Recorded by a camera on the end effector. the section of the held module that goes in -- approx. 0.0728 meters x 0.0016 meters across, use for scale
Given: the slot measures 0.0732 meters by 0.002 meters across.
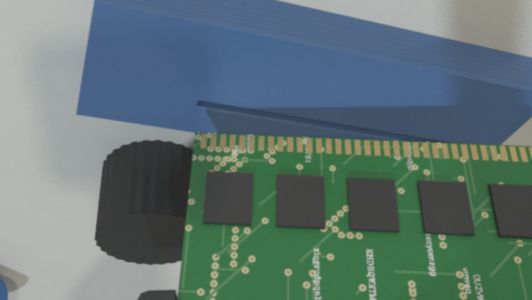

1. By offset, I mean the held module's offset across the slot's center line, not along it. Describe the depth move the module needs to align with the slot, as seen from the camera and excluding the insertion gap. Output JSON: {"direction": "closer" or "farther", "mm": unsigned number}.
{"direction": "farther", "mm": 11.7}

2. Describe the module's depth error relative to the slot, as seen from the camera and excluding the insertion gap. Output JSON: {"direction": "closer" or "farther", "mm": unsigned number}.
{"direction": "closer", "mm": 11.7}

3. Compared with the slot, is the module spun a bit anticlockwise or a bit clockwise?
anticlockwise

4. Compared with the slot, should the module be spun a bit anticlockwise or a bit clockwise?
clockwise

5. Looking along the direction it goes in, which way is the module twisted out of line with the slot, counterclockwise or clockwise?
It's twisted 18° counterclockwise out of line.

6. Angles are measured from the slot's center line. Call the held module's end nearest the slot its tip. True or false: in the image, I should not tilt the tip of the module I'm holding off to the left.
False

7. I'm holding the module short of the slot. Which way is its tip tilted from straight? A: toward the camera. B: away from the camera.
A

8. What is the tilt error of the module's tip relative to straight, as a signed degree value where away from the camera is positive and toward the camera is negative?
-2°

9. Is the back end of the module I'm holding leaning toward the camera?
No.

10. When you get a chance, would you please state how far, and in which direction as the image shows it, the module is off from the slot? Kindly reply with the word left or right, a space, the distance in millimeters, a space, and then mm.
right 4.3 mm
